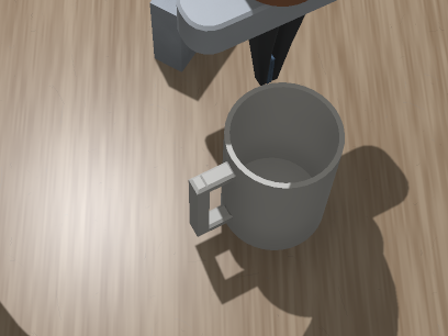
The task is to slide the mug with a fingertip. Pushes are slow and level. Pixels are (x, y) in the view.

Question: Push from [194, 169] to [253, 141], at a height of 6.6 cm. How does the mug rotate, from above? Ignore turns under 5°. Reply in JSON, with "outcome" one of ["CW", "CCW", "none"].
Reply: {"outcome": "CW"}
